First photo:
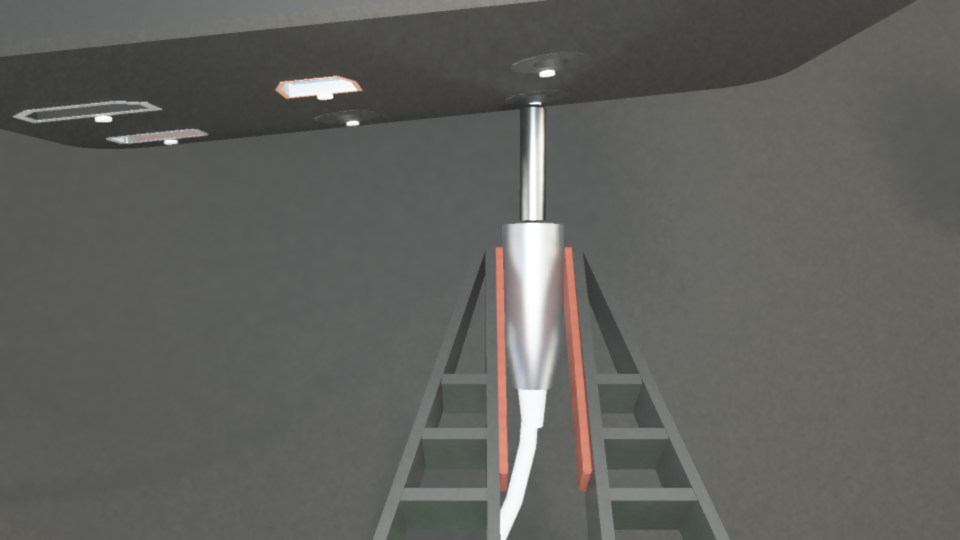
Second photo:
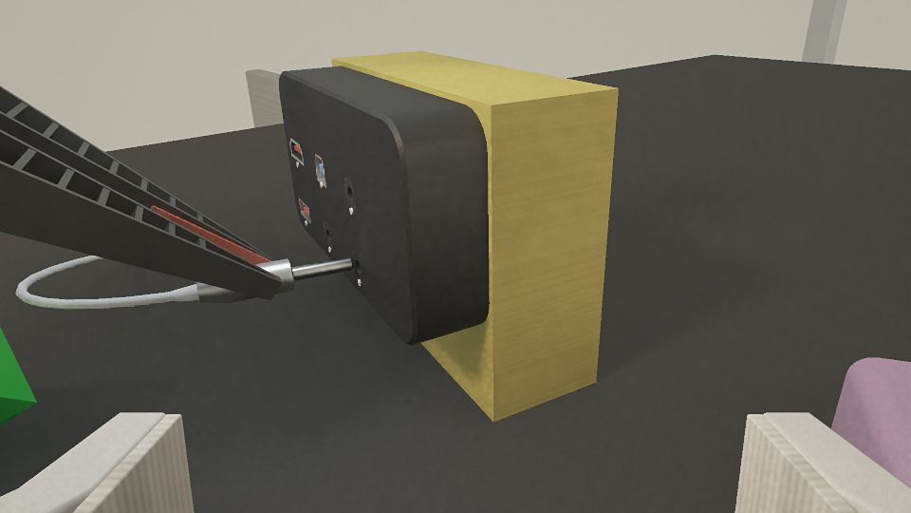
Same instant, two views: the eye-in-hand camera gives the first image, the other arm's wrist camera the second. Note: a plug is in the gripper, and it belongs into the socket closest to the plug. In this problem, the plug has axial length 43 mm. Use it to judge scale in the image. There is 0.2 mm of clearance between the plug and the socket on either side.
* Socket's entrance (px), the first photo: (537, 97)
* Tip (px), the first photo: (533, 105)
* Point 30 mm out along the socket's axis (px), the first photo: (556, 292)
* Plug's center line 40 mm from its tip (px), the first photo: (532, 368)
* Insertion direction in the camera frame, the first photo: [-0.10, -0.99, -0.04]
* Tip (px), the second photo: (352, 263)
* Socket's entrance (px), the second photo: (358, 267)
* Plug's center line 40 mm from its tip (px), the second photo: (209, 289)
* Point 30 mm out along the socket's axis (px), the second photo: (255, 291)
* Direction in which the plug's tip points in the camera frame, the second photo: [0.92, -0.18, 0.34]
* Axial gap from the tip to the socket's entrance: 1.4 mm
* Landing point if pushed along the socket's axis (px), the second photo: (356, 262)
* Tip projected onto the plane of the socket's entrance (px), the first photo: (532, 96)
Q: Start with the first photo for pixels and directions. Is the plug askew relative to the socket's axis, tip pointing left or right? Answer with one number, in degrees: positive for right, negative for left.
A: 6
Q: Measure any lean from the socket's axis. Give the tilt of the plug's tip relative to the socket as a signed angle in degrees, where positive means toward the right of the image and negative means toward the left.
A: +6°
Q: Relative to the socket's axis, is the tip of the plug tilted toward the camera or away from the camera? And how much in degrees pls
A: Away, 1°
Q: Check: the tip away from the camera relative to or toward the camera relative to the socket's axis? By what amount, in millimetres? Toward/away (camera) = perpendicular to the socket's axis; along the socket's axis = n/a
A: Toward, 1.4 mm
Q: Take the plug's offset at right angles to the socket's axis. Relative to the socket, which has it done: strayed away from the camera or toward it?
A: toward
